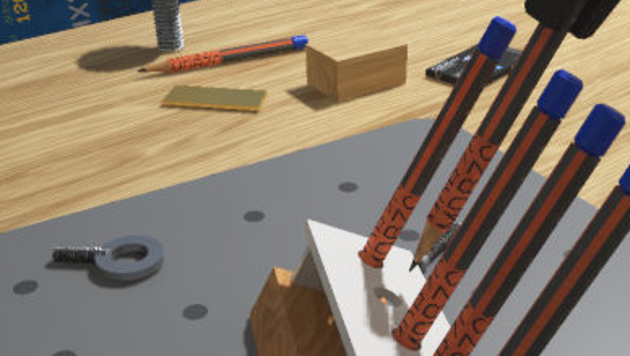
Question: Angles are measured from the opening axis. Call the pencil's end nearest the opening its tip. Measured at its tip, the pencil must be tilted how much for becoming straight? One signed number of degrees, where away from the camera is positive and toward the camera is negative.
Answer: -4°

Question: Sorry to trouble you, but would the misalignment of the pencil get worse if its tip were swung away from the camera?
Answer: Yes

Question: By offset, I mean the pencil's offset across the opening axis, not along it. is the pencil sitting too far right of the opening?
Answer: yes

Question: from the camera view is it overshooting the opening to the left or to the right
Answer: to the right

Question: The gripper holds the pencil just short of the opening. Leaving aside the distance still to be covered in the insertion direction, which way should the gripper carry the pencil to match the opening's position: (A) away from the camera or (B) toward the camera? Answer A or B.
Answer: B
